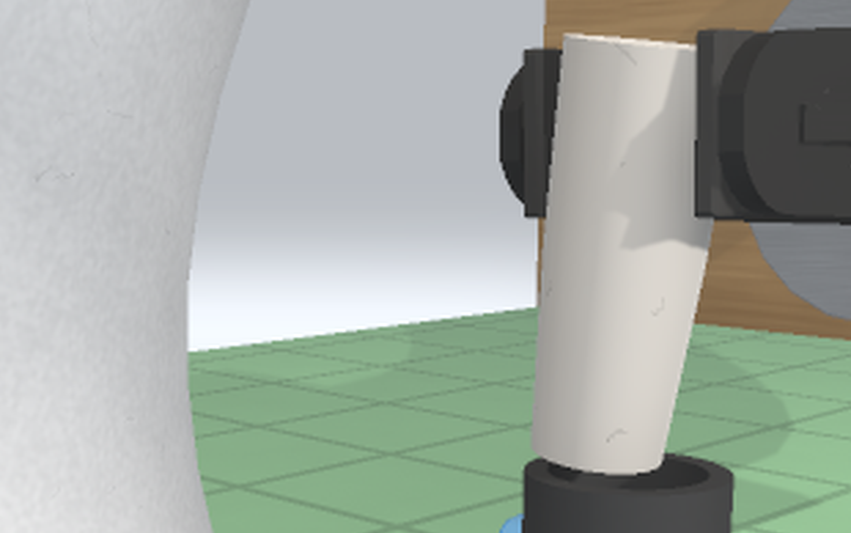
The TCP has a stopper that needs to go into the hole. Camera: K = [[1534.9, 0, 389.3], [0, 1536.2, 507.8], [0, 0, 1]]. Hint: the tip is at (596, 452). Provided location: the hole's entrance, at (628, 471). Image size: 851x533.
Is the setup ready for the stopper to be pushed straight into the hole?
No. Swing the stopper's upper end 5.6 degrees left and 4.5 degrees farther from the camera, pivoting on its tip. Move the stopper 0.003 m right. Then push it straight in.
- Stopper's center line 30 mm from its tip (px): (642, 123)
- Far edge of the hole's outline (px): (627, 454)
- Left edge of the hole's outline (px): (547, 468)
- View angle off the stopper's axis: 73.5 degrees
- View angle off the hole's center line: 77.4 degrees
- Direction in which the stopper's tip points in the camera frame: [-0.09, 0.94, 0.33]
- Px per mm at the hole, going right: 10.8
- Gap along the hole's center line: 0.002 m
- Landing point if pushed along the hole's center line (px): (595, 470)
